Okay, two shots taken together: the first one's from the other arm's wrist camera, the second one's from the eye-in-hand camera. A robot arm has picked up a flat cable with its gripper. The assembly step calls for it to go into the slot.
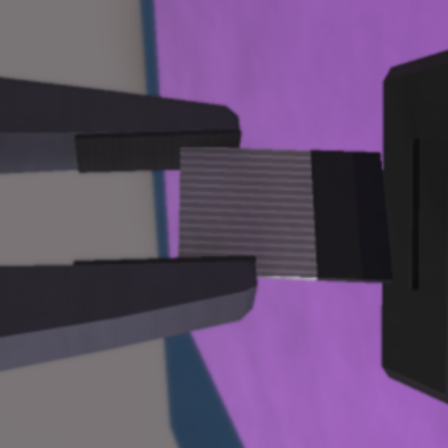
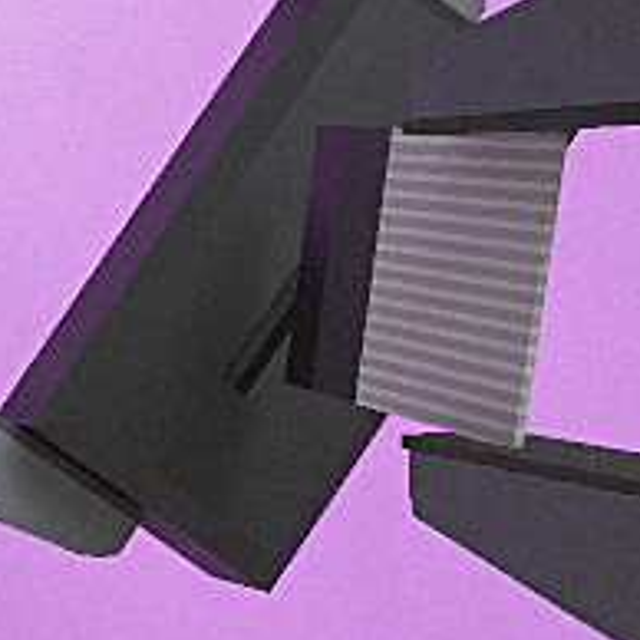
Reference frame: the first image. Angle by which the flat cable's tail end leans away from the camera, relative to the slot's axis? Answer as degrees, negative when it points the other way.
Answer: 10

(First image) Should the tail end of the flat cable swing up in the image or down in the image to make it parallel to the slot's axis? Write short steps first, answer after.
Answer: Leading end at (385, 215)
20 mm back along its center line: (241, 210)
If it were straight, that would be at (246, 219)
The difference has a component of 9.7 px up in the image
At about 7.27 px/mm, that's 9.7 / 7.27 = 1.3 mm
Its tail end leans asin(1.3 / 20) = 4° that way, so its leading end points down in the image
Final answer: Down

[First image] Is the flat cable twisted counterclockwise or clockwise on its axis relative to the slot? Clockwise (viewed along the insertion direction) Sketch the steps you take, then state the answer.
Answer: Across its leading end, its midline runs from (379, 154) to (391, 282)
Matched to the slot, that would run from (390, 141) to (380, 288)
So it's rolled about 31° counterclockwise
Final answer: Counterclockwise

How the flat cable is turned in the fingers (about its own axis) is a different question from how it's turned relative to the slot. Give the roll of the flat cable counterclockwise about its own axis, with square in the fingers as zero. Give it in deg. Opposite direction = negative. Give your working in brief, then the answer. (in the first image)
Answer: Across its leading end, its midline runs from (379, 154) to (391, 282)
Square in the fingers, that would run from (377, 158) to (393, 278)
So it's rolled about 6° clockwise
Final answer: -6

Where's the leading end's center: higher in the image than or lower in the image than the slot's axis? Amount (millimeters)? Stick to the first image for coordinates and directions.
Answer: 0.1 mm lower

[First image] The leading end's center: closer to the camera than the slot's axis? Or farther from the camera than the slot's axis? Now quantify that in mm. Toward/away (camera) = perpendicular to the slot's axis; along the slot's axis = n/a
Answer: 3.0 mm closer

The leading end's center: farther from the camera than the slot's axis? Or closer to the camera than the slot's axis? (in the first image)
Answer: Closer

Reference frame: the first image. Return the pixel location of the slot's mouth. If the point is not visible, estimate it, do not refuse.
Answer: (414, 214)

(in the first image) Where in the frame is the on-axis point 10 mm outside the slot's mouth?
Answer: (347, 216)

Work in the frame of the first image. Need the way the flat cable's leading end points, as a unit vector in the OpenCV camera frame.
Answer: [1.00, 0.04, -0.04]

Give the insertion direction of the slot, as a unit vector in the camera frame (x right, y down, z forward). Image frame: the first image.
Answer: [0.99, -0.04, 0.14]

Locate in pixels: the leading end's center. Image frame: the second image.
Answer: (307, 255)

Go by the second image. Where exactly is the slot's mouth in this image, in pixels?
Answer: (308, 281)

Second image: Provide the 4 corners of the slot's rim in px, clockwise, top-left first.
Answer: (369, 165), (391, 181), (246, 397), (224, 381)

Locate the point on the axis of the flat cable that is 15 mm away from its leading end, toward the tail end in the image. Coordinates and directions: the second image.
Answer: (417, 273)

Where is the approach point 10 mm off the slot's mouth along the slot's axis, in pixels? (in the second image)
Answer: (362, 273)

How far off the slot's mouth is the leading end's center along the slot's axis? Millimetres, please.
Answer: 5.8 mm

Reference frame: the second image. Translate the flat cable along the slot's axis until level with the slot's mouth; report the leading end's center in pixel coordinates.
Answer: (277, 260)

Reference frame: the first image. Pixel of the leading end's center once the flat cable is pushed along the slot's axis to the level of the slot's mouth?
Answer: (424, 214)

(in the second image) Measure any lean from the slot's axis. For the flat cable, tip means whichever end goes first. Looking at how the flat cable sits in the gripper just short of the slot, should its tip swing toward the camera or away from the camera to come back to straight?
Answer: Its tip should swing 5° away from the camera.
